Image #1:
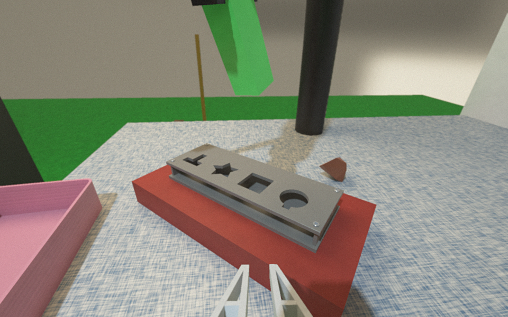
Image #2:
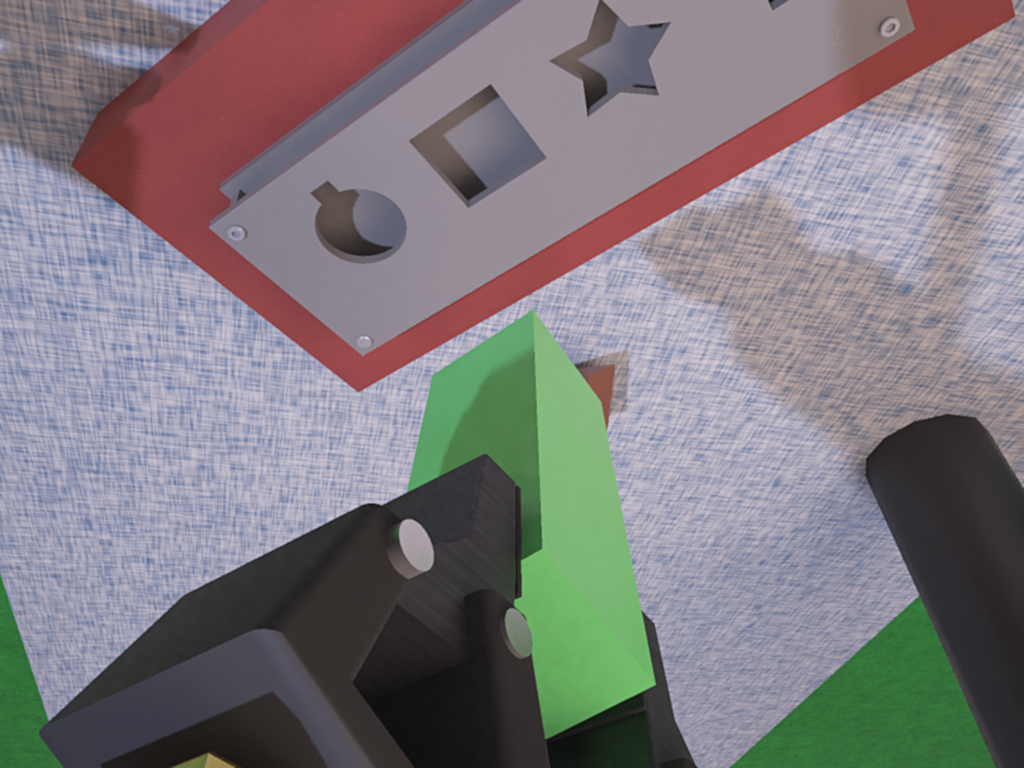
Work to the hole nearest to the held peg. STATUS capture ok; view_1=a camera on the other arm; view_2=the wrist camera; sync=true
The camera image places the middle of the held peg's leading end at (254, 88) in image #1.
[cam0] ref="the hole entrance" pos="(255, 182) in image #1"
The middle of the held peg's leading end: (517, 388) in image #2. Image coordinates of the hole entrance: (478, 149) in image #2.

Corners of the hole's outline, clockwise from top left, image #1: (236, 184), (252, 172), (274, 180), (259, 193)
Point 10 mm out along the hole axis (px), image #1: (256, 174)
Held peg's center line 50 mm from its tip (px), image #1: (233, 19)
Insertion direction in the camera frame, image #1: [-0.02, 0.88, 0.47]
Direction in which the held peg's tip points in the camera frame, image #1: [0.29, 0.73, 0.62]
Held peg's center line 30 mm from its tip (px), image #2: (516, 467)
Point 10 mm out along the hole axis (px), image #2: (480, 169)
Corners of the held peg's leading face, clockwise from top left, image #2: (432, 374), (533, 309), (601, 402), (502, 461)
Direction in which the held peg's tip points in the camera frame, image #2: [0.01, -0.43, 0.90]
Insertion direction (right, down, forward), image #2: [-0.08, -0.72, 0.69]
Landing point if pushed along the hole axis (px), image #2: (488, 142)
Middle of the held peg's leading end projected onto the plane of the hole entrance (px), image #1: (252, 181)
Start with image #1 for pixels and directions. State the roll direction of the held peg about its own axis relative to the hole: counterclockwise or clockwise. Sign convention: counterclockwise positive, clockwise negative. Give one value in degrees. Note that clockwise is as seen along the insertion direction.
0
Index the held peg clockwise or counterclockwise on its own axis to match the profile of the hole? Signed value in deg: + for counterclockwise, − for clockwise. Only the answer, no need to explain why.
0
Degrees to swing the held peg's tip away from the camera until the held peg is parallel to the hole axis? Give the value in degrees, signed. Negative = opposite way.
-13
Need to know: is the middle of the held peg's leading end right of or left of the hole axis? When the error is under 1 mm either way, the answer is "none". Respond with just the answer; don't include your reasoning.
Left
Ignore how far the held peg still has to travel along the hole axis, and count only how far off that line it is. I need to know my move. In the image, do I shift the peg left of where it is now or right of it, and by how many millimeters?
Right of it, 2.9 mm
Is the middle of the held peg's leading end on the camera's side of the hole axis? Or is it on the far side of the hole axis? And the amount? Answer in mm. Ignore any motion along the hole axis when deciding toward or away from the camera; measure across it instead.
Far side, 1.7 mm
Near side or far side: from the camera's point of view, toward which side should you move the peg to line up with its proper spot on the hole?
Near side
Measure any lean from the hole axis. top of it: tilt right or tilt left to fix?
right
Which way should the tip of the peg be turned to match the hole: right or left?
Left
